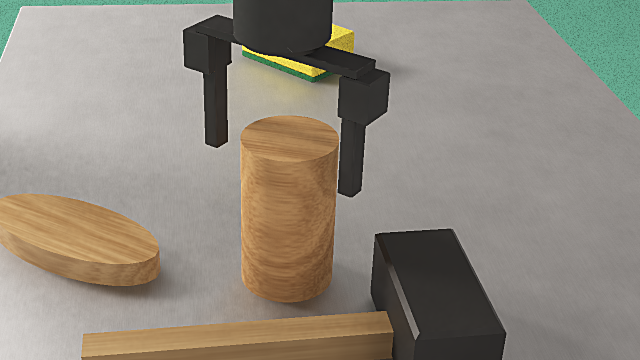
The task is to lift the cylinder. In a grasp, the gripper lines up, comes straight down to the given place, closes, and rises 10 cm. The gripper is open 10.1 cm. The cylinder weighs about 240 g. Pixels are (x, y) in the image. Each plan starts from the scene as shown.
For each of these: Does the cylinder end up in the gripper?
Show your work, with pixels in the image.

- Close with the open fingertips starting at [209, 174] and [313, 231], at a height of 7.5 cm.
Way in: clear.
The fingers overlap it by 3.9 cm from their tips.
They meet a corner or a slope.
That's too steep for friction to hold.
Answer: No

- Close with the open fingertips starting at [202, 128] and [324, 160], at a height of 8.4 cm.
Way in: a finger hits the cylinder at [328, 125].
Answer: No

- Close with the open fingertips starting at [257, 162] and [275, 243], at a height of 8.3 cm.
Way in: a finger hits the cylinder at [266, 123].
Answer: No

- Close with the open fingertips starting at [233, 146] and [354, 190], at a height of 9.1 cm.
Way in: clear.
The fingers overlap it by 2.3 cm from their tips.
Width at the pads: 6.6 cm
Once gripped, the pads press on it head-on.
Weight: about 240 g
Center of mass: [288, 208], 0.1 cm horizontally from the middle of where it's gripped
The pads can hold that.
Answer: Yes

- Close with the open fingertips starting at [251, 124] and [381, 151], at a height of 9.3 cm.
Way in: clear.
Between the pads: nothing. They close 0.3 cm to the side of it.
Answer: No

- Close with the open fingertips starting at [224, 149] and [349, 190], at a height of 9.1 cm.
Way in: clear.
The fingers overlap it by 2.3 cm from their tips.
Width at the pads: 6.6 cm
Once gripped, the pads press on it head-on.
Weight: about 240 g
Center of mass: [288, 208], 0.4 cm horizontally from the middle of where it's gripped
The pads can hold that.
Answer: Yes

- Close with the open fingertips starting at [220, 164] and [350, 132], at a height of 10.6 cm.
Way in: clear.
The fingers overlap it by 0.9 cm from their tips.
Width at the pads: 6.6 cm
Once gripped, the pads press on it head-on.
Weight: about 240 g
Center of mass: [288, 208], 0.2 cm horizontally from the middle of where it's gripped
The pads can hold that.
Answer: Yes

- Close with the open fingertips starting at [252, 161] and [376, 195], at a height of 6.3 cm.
Way in: clear.
The fingers overlap it by 5.1 cm from their tips.
They only catch its edge, so the first finger pushes it aside.
Answer: No
